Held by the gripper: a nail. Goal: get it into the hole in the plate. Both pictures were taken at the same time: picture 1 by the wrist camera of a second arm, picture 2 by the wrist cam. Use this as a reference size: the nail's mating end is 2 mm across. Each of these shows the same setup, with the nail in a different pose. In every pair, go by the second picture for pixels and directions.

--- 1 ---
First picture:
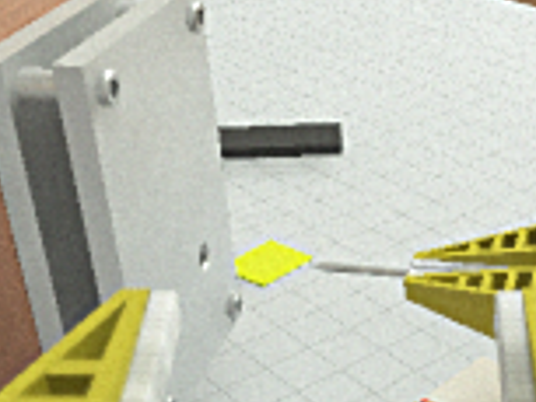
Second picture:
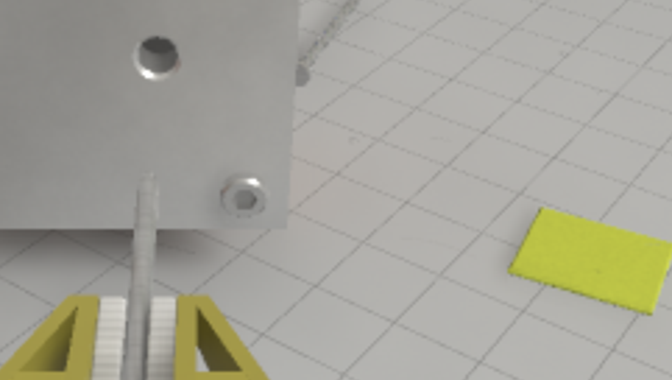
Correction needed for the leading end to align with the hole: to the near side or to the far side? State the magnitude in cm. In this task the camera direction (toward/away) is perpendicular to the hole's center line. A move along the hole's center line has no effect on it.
0.00 cm

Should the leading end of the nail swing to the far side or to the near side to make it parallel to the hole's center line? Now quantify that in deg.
0 degrees

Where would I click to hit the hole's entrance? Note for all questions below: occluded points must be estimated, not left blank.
(157, 57)

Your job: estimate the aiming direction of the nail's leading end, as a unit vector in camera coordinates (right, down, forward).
[0.00, -0.65, 0.76]

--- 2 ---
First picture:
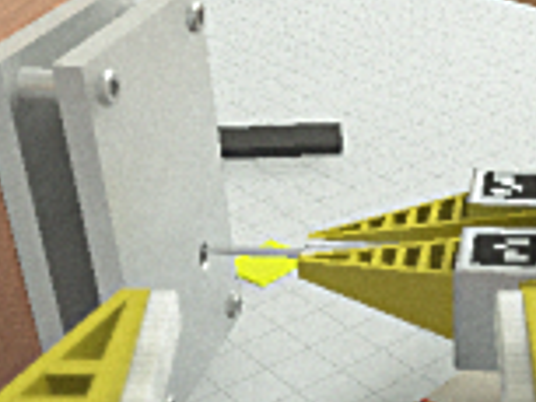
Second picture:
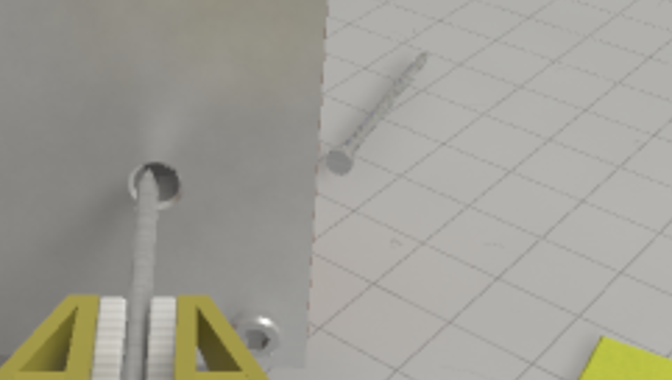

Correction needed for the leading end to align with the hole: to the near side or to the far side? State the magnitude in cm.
far side, 0.20 cm

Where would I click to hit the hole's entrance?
(156, 185)

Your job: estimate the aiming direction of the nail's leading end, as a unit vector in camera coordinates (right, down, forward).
[0.00, -0.65, 0.76]
